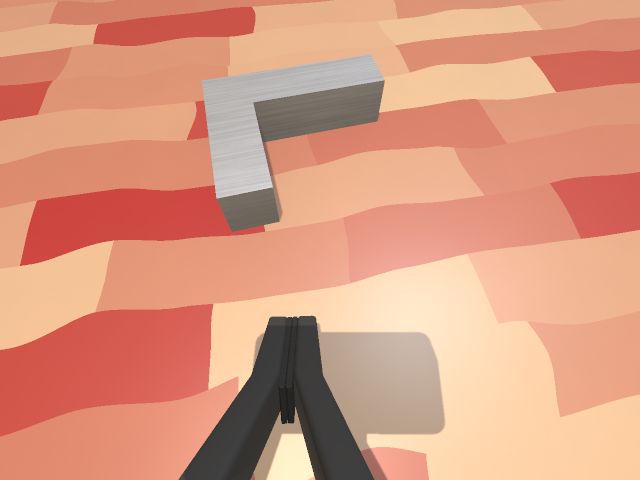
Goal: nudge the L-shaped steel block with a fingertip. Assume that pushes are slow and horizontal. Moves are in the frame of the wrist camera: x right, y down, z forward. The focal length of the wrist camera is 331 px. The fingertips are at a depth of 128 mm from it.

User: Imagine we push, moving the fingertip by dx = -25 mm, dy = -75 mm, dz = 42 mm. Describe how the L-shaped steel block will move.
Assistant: It slides, and turns clockwise by about 10° (seen from above).

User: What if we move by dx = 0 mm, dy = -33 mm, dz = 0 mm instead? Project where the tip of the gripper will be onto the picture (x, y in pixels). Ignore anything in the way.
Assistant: (293, 247)

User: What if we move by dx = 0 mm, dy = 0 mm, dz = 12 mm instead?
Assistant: (295, 324)
